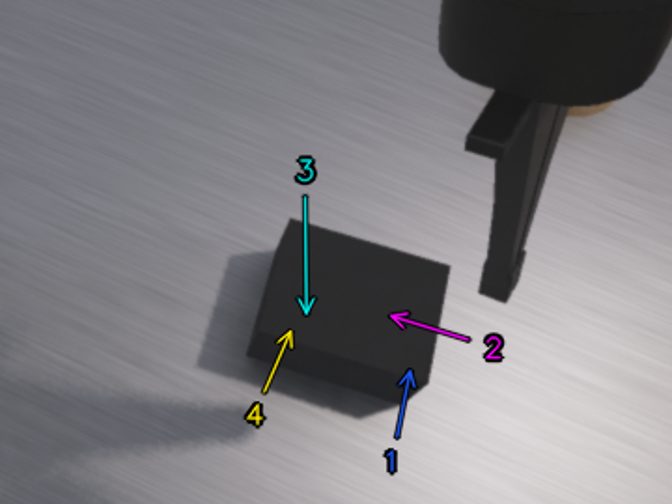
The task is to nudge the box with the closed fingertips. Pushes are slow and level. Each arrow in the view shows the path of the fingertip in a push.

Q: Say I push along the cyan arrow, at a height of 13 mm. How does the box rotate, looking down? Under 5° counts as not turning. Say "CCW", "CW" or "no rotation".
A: CCW
